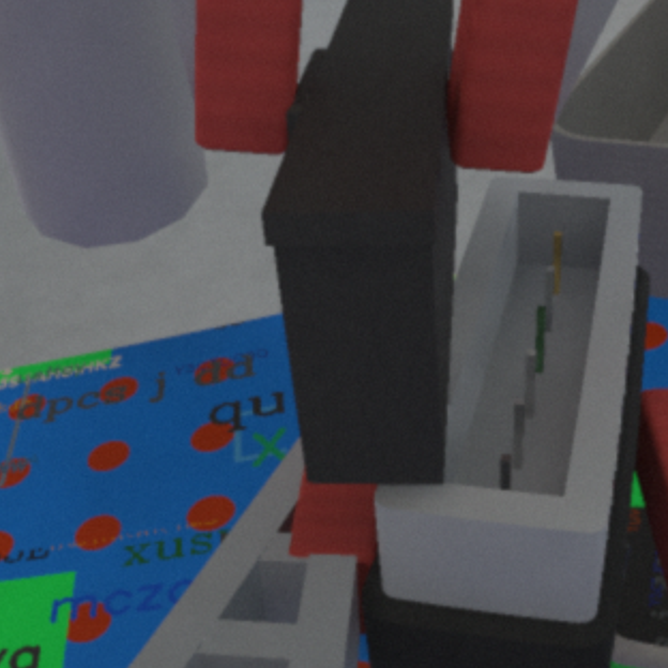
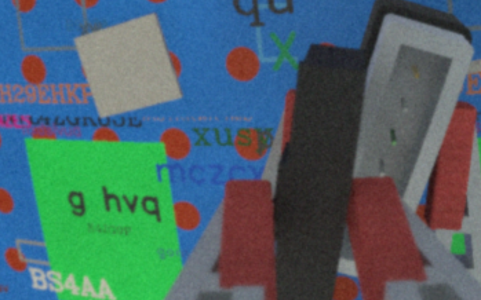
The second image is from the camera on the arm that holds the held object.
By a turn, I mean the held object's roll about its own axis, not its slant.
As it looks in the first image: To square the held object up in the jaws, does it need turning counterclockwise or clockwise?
Counterclockwise

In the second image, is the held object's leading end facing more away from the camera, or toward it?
Away
